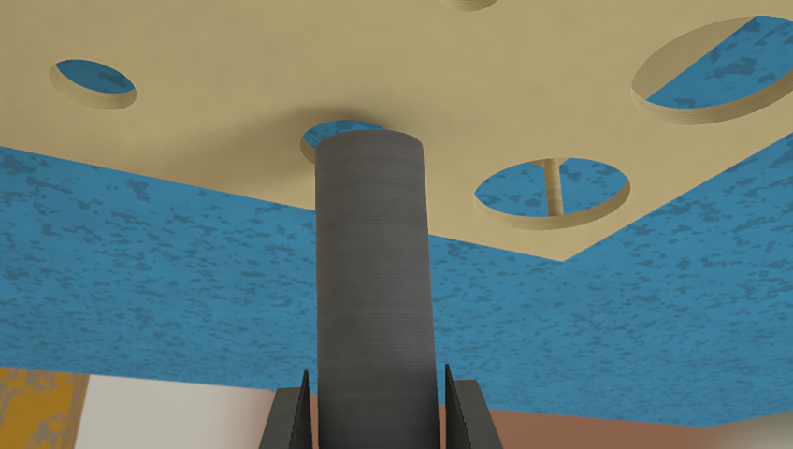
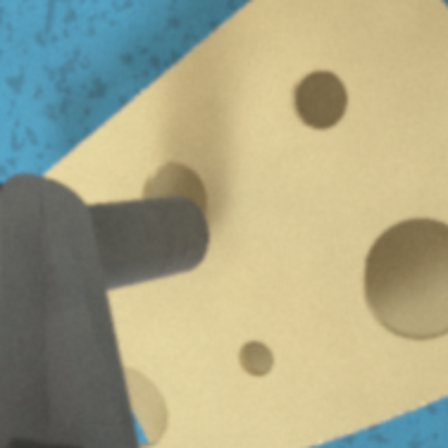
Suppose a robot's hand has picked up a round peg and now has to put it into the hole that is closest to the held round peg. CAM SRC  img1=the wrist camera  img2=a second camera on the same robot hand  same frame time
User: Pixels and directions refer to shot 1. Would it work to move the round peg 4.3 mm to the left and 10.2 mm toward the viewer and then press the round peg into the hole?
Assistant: Not yet. That move goes the wrong way. Tilt the round peg's tail end 4° to the left and 10° toward the viewer, pivoting on its tip. Move the round peg 4.3 mm to the left and 10.2 mm away from the viewer. Then guide it straight in.

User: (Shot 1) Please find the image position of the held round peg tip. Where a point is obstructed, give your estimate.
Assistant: (369, 151)

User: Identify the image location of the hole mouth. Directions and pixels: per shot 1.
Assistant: (350, 149)

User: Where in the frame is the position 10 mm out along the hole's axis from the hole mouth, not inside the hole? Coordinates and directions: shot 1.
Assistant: (349, 185)

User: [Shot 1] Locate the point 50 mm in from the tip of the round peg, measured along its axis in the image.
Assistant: (377, 379)

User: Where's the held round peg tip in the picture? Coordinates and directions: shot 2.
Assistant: (178, 234)

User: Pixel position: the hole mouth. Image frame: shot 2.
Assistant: (173, 200)

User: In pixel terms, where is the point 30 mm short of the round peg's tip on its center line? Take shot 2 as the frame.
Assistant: (109, 245)

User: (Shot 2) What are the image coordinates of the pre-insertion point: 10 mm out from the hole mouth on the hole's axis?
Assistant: (157, 204)

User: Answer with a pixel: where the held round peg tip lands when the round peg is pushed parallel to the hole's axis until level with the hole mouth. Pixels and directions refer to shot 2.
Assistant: (188, 230)

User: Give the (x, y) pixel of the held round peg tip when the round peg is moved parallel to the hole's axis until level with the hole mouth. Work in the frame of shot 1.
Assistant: (370, 126)
